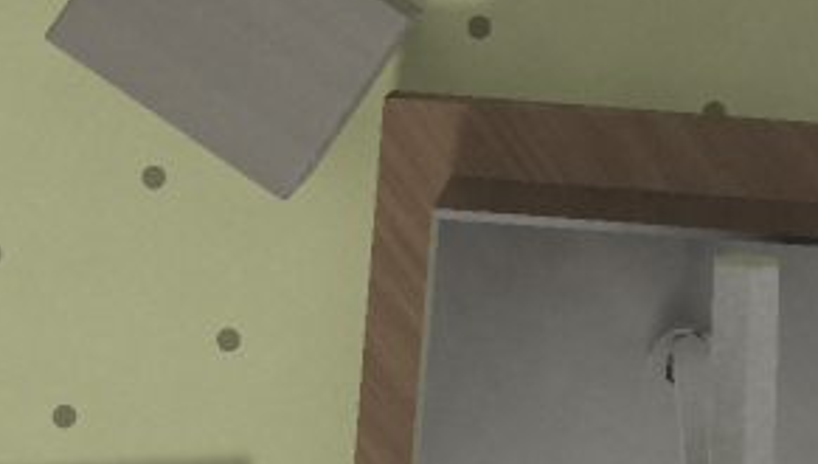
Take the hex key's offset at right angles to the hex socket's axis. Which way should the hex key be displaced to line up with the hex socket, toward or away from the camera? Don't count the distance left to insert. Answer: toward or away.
away

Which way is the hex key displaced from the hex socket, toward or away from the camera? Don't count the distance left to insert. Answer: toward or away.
toward

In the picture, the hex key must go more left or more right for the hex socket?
More left

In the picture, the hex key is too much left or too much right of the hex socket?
Too much right
